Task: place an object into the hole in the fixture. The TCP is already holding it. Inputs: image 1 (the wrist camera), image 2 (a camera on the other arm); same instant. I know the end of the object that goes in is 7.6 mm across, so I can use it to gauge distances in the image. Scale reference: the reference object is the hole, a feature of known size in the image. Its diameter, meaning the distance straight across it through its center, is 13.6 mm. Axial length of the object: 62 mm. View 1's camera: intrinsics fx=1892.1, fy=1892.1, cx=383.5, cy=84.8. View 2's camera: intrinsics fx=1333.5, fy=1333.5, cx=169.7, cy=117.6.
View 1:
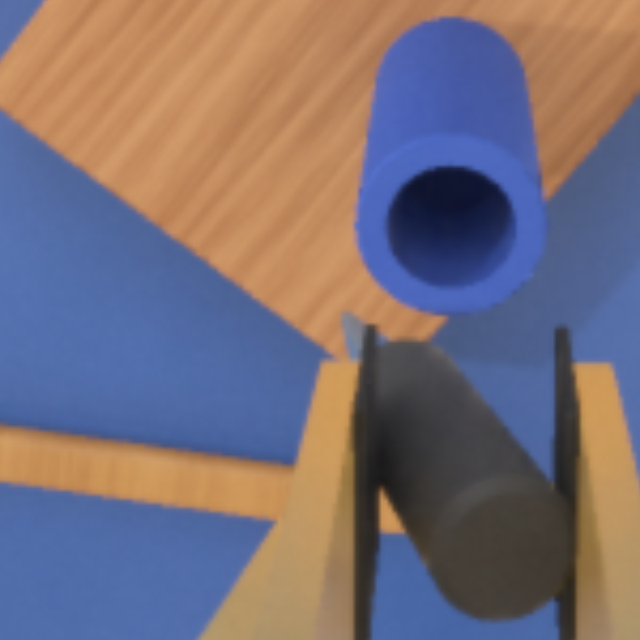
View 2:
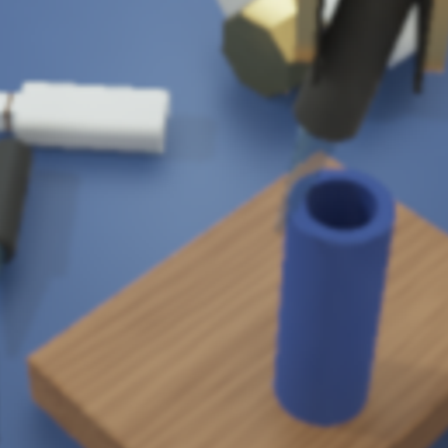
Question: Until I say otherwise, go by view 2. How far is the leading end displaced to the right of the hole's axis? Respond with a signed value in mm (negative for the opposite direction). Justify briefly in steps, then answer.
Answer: Leading end at (278, 231), hole at (341, 204)
Gap along the axis ≈ 1.3 mm
Pushed straight in, it lands at (278, 236)
Its miss has a component of 60.0 px to the left
Scale that way ≈ 5.53 px/mm
Offset = 60.0 / 5.53 = 10.8 mm
Final answer: -10.8
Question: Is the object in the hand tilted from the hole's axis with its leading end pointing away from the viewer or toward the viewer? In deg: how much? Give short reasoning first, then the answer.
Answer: If it were straight, the object would be seen about 44° from end-on
It's seen about 50° from end-on
Its rear end leans 50 - 44 = 6° away from the viewer, so its leading end points toward the viewer
Final answer: toward, 6 degrees
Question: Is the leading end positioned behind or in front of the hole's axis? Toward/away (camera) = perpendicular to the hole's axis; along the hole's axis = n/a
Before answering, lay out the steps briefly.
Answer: View 2: leading end at (278, 231), hole at (341, 204)
View 1: leading end at (347, 317), hole at (451, 227)
Let g be the gap along the axis, d the offset away from view 2's camera, and s the offset to the right in view 2
s ≈ -10.9 mm
In view 2 it looks -6.2 mm out along the axis: 0.71 g + 0.71 d + 0.02 s = -6.2
In view 1 it looks 9.5 mm out along the axis: 0.33 g - 0.94 d + 0.01 s = 9.5
Solving: g = 1.3 mm, d = -9.8 mm
Final answer: in front
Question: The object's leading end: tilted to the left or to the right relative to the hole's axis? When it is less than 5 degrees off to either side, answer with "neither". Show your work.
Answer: Leading end at (278, 231)
30 mm back along its center line: (332, 103)
If it were straight, that would be at (287, 105)
The difference has a component of 44.6 px to the right
At about 6.1 px/mm, that's 44.6 / 6.1 = 7.3 mm
Its rear end leans asin(7.3 / 30) = 14° that way, so its leading end points to the left
Final answer: left
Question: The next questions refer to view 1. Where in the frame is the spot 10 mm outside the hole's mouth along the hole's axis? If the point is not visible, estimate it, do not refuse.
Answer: (451, 260)
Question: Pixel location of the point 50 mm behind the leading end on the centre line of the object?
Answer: (467, 494)
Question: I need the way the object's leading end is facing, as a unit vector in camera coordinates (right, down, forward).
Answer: [-0.21, -0.16, 0.96]
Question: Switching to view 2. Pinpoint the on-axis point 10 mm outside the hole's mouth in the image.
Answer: (346, 164)
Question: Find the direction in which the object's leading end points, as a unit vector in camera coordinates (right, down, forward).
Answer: [-0.25, 0.76, 0.60]
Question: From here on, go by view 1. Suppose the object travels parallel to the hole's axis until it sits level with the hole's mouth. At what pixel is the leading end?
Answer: (348, 313)
